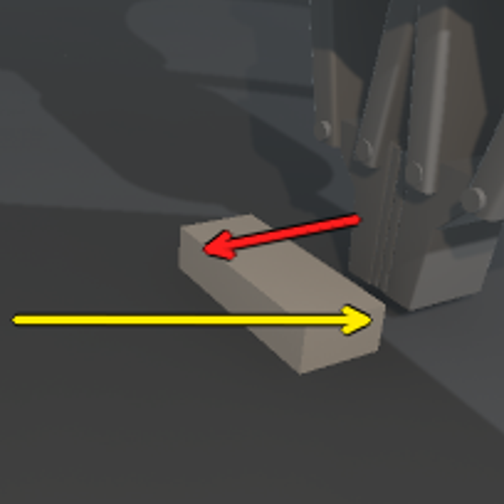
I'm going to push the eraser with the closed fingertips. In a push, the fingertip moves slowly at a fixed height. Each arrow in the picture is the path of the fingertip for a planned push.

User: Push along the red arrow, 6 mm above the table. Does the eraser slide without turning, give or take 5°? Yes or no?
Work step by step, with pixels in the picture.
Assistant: The push goes from (355, 219) to (209, 248).
In the picture, it goes mostly left.
The center of mass is at (272, 284).
The push's line passes above the center of mass.
Pushing left, above the center of mass, turns it counterclockwise.
Answer: No
